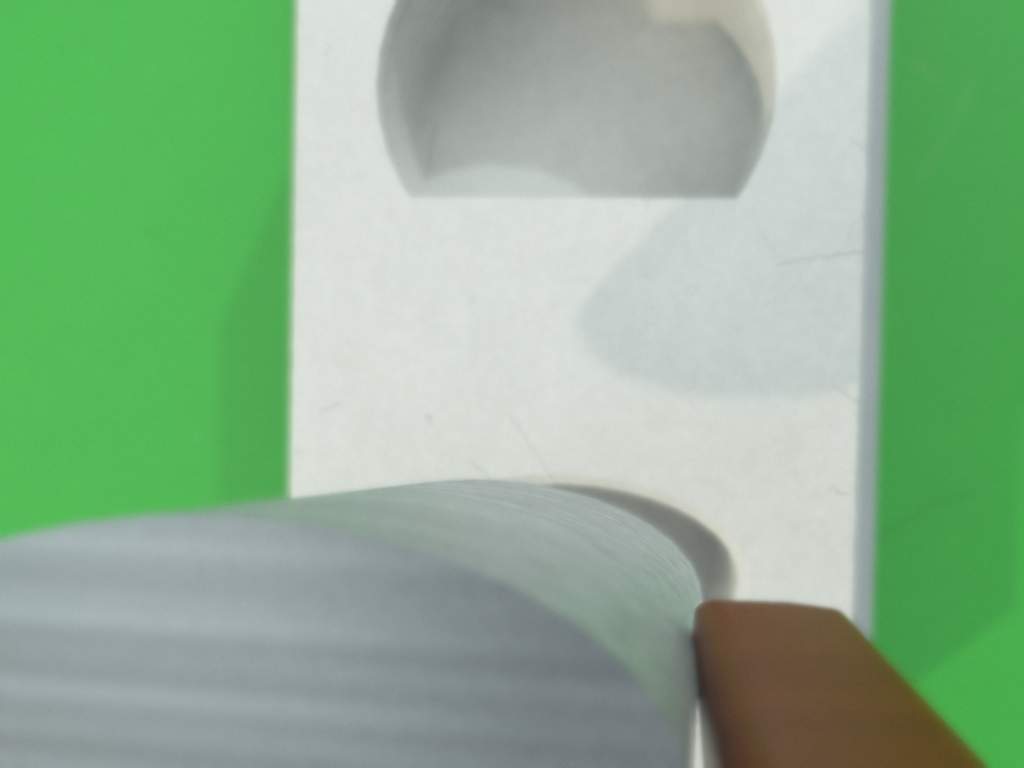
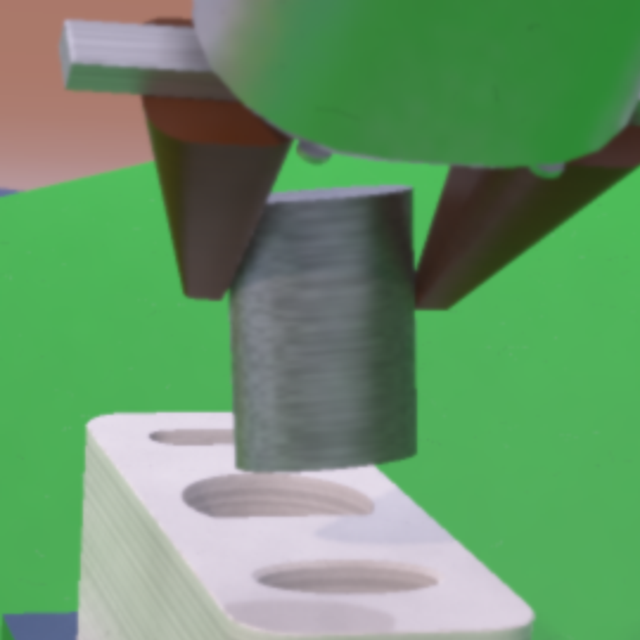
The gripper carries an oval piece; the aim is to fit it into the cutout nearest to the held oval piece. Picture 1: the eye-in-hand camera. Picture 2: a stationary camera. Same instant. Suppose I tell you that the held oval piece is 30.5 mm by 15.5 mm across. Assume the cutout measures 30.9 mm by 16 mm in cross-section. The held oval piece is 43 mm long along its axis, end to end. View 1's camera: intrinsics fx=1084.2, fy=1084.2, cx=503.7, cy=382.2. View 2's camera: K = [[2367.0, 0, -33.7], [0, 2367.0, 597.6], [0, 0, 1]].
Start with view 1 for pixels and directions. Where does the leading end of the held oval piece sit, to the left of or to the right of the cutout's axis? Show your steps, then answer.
Leading end at (485, 588), cutout at (562, 575)
Gap along the axis ≈ 19.2 mm
Pushed straight in, it lands at (513, 541)
Its miss has a component of 48.8 px to the left
Scale that way ≈ 11.23 px/mm
Offset = 48.8 / 11.23 = 4.3 mm
Answer: left
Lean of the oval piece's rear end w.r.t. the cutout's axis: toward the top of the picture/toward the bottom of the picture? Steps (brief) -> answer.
Leading end at (485, 588)
30 mm back along its center line: (347, 674)
If it were straight, that would be at (399, 734)
The difference has a component of 57.0 px toward the top of the picture
At about 22.5 px/mm, that's 57.0 / 22.5 = 2.5 mm
Its rear end leans asin(2.5 / 30) = 5° that way, so its leading end points toward the bottom of the picture
Answer: up
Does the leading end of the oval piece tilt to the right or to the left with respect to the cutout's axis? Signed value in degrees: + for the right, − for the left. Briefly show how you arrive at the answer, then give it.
Leading end at (485, 588)
30 mm back along its center line: (347, 674)
If it were straight, that would be at (399, 734)
The difference has a component of 52.8 px to the left
At about 22.25 px/mm, that's 52.8 / 22.25 = 2.4 mm
Its rear end leans asin(2.4 / 30) = 5° that way, so its leading end points to the right
Answer: 5
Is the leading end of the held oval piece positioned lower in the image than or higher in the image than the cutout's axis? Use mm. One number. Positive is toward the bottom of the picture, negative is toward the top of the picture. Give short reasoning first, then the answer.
Leading end at (485, 588), cutout at (562, 575)
Gap along the axis ≈ 19.2 mm
Pushed straight in, it lands at (513, 541)
Its miss has a component of 32.1 px toward the top of the picture
Scale that way ≈ 11.2 px/mm
Offset = 32.1 / 11.2 = 2.9 mm
Answer: -2.9
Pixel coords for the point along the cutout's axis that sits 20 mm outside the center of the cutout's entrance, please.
(545, 632)
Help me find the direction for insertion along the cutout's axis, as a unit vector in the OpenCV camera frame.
[0.11, -0.03, 0.99]
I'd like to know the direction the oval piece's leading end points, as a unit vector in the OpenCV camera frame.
[0.19, 0.06, 0.98]
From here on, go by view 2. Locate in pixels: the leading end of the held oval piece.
(326, 460)
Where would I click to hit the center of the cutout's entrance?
(348, 576)
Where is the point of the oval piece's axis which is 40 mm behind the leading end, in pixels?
(319, 213)
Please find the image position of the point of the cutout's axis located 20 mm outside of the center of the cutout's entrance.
(357, 459)
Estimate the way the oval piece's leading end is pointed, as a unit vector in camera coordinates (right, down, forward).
[0.07, 0.96, 0.26]
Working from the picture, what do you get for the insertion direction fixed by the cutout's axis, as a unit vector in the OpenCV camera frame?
[-0.03, 0.94, 0.33]
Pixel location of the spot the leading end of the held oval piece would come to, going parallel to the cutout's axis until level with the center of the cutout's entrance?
(317, 571)
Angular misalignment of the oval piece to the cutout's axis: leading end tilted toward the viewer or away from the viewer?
toward
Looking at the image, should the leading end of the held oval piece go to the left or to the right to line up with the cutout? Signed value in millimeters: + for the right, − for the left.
5.0
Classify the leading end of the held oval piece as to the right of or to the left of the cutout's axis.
left
